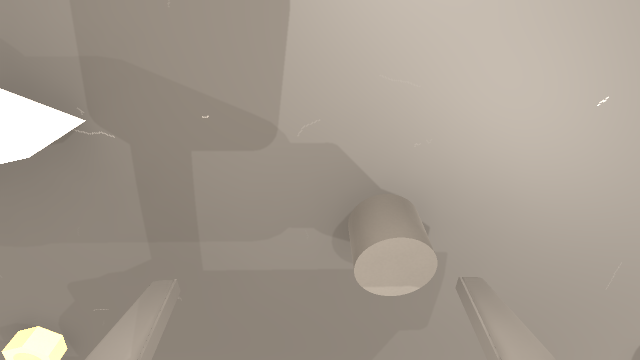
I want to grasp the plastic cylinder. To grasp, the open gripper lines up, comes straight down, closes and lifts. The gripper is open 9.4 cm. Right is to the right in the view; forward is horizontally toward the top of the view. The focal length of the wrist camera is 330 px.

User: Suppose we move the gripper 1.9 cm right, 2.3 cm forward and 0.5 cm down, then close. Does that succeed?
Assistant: No.

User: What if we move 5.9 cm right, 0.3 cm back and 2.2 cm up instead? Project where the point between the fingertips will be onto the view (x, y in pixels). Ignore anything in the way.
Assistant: (522, 349)

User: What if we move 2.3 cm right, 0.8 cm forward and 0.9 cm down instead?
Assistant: (383, 247)
